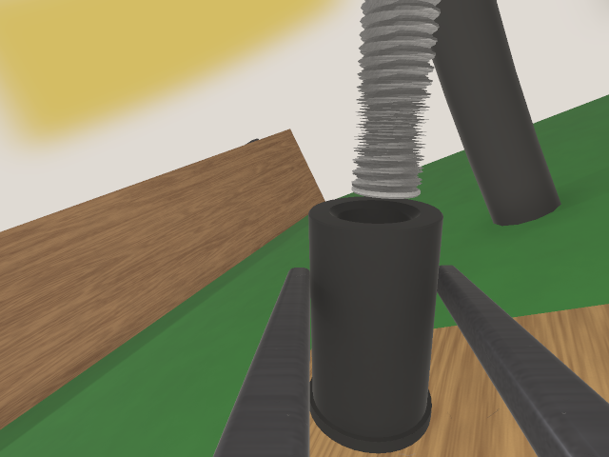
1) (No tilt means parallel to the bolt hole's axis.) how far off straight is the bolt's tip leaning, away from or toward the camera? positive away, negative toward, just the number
-3°

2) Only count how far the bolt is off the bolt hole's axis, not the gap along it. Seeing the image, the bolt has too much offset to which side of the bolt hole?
The right

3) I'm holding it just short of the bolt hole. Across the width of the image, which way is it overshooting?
To the right.

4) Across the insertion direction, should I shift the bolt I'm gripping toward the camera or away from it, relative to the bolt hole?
I should shift it toward the camera.

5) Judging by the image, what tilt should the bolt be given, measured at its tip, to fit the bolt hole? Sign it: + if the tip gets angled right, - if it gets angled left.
2°

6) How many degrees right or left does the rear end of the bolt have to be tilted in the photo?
2° left.
